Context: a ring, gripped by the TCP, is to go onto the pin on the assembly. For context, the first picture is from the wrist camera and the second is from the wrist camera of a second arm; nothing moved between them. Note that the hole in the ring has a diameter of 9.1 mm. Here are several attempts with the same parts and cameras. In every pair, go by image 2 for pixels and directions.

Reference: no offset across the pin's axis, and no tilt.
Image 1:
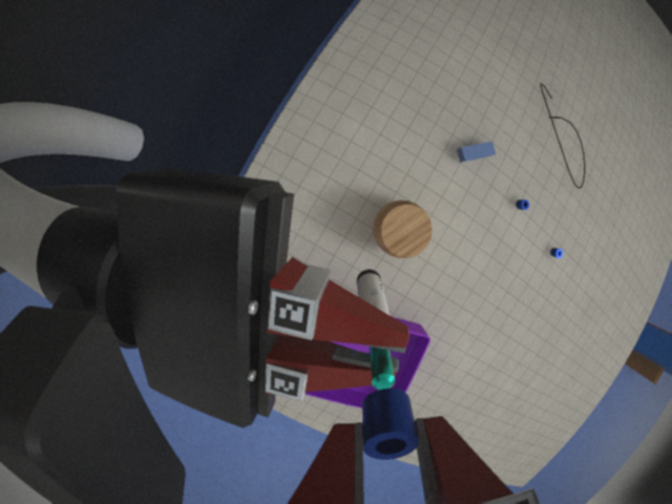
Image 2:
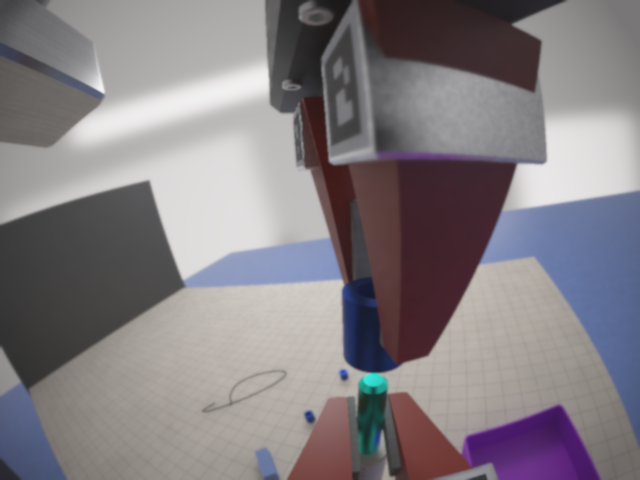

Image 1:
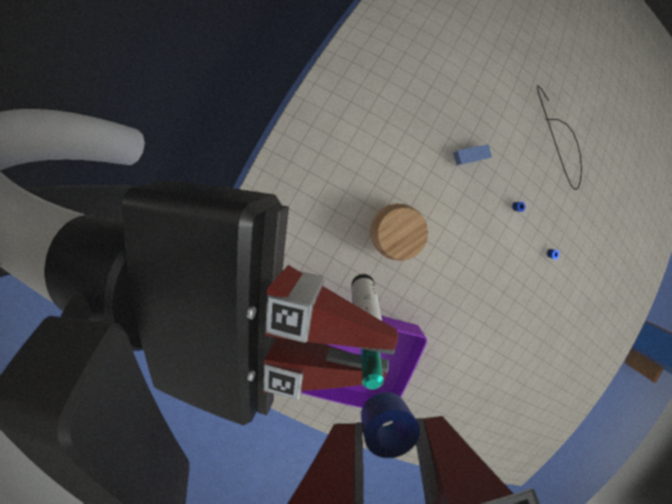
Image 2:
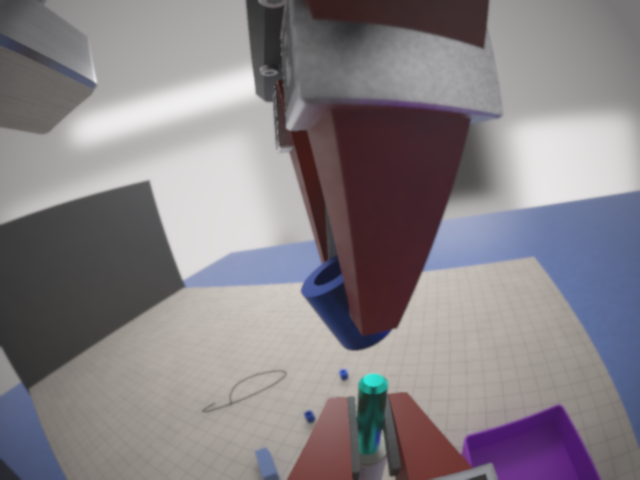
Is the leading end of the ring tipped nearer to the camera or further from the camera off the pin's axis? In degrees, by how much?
9° further
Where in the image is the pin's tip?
(373, 379)
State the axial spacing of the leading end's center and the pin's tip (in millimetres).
15.7

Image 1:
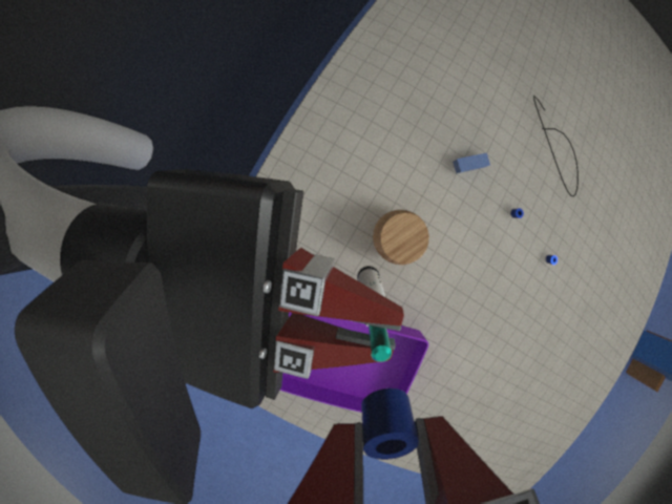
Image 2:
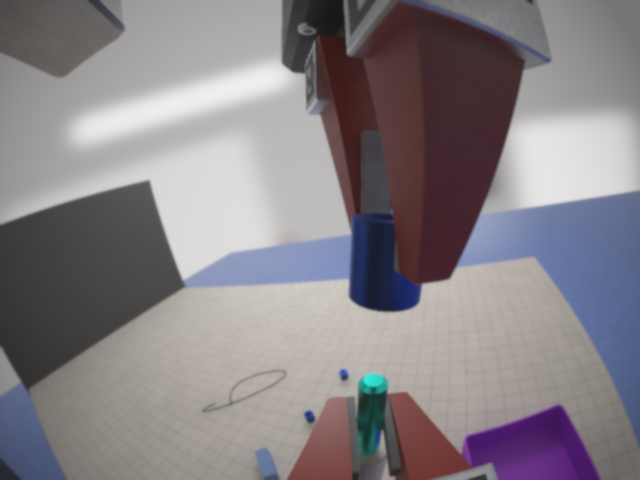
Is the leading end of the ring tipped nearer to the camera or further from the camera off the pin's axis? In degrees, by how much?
3° nearer
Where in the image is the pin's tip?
(373, 379)
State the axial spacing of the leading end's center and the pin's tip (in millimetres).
25.1

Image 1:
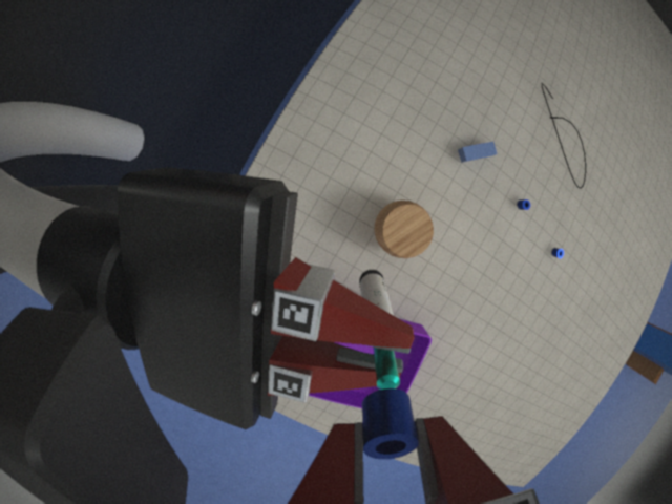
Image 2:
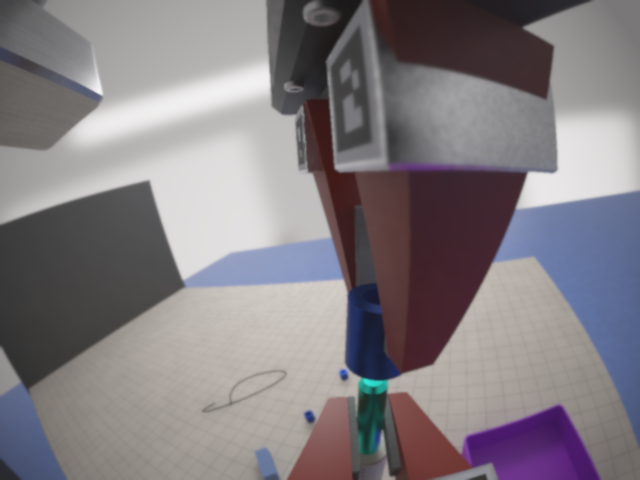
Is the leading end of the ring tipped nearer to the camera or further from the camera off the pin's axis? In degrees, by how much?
1° nearer
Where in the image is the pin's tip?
(373, 379)
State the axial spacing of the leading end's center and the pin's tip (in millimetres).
8.0
